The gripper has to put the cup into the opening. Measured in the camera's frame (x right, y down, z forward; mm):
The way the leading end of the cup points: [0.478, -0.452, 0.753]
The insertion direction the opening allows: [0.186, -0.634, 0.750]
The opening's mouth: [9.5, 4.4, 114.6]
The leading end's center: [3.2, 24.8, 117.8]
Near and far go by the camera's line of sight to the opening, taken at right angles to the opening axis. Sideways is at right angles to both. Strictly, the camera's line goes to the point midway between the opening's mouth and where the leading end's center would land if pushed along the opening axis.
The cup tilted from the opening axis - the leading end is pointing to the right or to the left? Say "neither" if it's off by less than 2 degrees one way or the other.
Right
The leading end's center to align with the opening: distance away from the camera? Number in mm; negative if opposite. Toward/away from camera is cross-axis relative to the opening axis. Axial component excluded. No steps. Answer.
-18
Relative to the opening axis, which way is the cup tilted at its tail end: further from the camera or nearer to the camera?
Nearer
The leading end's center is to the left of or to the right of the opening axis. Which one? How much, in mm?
Left, 2 mm
